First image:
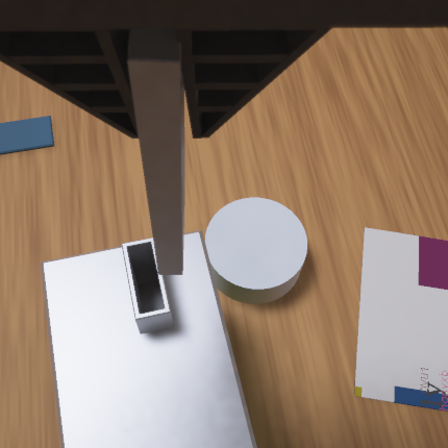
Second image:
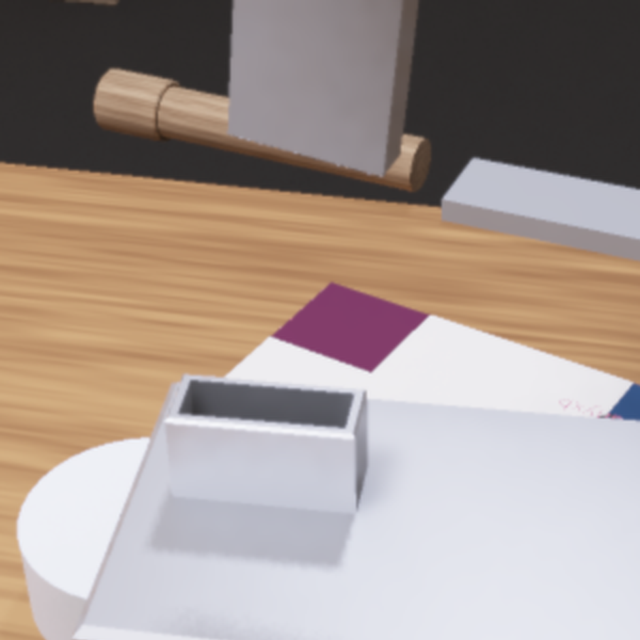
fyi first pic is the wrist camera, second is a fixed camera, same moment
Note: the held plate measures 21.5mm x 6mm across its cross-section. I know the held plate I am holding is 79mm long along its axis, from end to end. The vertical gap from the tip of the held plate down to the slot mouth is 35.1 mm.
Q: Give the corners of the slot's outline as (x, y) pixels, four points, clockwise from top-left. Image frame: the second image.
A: (190, 379), (355, 393), (345, 428), (177, 414)
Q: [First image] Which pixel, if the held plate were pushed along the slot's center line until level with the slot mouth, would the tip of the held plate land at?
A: (178, 287)
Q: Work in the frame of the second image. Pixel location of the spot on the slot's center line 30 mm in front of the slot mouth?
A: (255, 216)
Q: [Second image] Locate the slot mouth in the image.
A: (266, 403)
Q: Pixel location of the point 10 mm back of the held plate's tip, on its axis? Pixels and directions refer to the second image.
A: (319, 74)
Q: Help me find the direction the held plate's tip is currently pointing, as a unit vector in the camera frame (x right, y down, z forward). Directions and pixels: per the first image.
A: [-0.09, 0.35, 0.93]
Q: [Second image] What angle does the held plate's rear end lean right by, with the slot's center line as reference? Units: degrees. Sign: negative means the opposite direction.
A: +6
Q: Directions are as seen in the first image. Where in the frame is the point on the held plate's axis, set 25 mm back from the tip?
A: (169, 189)
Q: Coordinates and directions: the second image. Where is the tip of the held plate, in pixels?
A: (313, 146)
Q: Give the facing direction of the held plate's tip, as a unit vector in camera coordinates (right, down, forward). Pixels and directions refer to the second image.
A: [-0.04, 0.75, 0.66]
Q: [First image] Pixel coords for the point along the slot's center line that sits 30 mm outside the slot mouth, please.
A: (133, 231)
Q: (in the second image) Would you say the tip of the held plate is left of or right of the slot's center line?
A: Right
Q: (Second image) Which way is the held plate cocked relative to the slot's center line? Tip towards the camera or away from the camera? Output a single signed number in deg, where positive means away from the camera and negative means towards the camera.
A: 0
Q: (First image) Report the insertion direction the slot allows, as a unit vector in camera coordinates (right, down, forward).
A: [-0.05, 0.44, 0.90]
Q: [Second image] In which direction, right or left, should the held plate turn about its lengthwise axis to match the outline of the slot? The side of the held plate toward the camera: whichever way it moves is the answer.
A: Right
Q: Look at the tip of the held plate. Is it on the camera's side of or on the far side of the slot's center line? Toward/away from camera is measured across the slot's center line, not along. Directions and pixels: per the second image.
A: Far side
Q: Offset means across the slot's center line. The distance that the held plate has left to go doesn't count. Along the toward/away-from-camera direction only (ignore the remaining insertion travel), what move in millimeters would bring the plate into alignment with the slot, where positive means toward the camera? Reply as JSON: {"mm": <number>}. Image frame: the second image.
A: {"mm": 8}
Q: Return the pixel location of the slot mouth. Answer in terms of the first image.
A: (145, 276)
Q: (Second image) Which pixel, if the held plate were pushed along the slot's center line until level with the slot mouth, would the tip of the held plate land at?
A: (320, 367)
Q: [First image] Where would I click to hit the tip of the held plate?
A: (171, 234)
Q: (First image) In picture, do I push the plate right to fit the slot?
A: No
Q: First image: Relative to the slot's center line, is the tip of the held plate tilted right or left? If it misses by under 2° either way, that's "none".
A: none
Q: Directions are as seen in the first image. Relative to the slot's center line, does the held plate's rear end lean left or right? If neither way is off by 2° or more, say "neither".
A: neither
